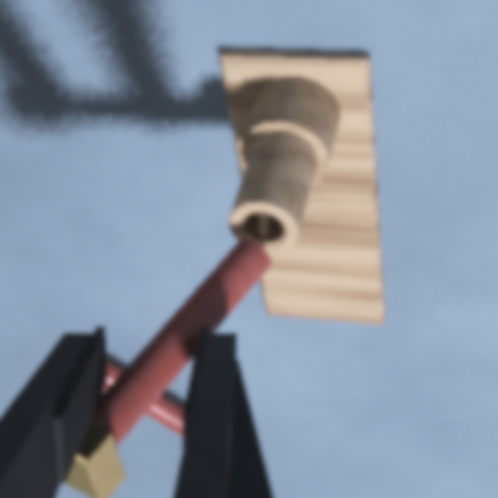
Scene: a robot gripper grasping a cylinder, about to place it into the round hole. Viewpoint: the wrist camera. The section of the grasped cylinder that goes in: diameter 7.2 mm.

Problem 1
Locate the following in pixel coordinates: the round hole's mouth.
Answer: (262, 229)

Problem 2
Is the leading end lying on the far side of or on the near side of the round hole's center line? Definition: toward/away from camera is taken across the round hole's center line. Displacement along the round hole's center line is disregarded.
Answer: far side

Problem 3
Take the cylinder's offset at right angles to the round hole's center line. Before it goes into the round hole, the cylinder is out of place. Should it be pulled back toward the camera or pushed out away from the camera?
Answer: Pulled back

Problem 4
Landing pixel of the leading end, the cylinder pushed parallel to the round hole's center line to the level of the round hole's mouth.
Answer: (258, 238)

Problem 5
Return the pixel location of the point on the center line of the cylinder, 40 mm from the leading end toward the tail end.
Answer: (113, 415)

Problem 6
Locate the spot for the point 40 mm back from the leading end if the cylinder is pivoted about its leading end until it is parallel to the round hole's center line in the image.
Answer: (196, 444)

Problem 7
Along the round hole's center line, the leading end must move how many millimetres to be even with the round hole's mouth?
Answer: 4.0 mm

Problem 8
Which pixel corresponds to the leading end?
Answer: (253, 254)

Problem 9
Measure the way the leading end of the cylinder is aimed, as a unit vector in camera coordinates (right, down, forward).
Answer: [0.54, -0.66, 0.52]

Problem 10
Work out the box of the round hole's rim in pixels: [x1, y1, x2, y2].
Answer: [242, 214, 283, 244]

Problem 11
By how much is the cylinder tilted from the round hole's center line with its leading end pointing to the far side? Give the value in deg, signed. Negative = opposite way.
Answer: -5

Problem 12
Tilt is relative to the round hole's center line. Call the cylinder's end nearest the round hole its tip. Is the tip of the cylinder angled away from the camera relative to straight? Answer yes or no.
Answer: no

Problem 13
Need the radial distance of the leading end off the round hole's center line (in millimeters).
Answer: 2.4 mm
